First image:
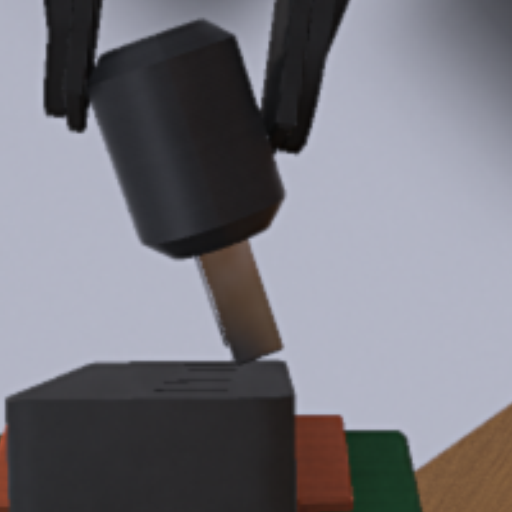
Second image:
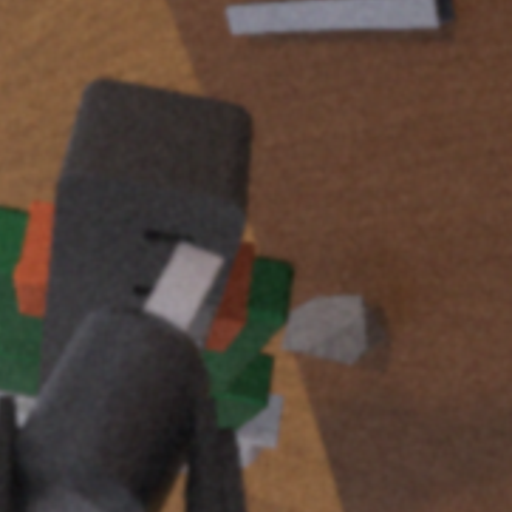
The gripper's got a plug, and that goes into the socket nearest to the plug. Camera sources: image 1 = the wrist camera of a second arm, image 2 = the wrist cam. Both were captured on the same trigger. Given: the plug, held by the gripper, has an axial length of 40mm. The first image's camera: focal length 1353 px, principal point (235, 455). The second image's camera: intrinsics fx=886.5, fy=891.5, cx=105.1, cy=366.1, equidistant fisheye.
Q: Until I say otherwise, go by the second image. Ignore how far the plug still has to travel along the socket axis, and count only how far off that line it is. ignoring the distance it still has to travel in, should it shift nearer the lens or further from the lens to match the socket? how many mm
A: further from the lens, 2 mm
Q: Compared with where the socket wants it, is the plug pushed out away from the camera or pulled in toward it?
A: Pulled in
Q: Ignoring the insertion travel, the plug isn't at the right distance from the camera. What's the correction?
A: Move it farther from the camera.
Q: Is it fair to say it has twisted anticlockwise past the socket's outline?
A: Yes
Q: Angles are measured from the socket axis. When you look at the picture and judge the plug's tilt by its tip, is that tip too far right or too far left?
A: The tip is too far right.
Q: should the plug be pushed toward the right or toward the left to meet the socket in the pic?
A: toward the left
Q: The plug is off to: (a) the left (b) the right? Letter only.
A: b
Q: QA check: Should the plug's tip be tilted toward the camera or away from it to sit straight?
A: The tip should be tilted 9° away from the camera.
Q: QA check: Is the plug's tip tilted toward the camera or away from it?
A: The tip is tilted 9° toward the camera.
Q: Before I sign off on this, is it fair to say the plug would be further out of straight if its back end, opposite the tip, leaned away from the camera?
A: Yes
